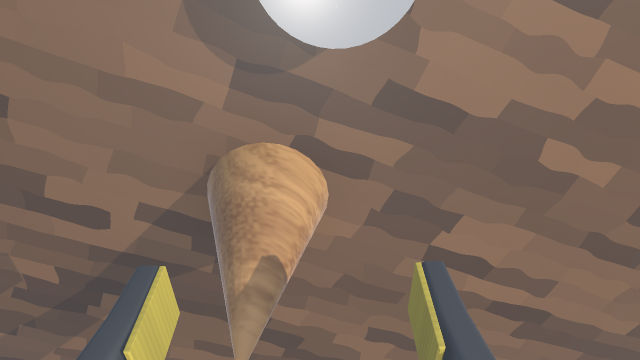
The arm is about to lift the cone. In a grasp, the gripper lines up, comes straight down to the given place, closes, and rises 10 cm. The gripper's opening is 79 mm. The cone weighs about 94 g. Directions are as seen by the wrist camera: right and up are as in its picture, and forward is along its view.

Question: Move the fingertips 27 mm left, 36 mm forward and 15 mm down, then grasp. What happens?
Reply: It's held firmly, and lifts cleanly.

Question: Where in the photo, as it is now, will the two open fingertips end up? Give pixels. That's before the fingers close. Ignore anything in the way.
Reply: [139, 301] and [327, 299]

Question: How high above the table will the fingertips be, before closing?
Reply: 84 mm
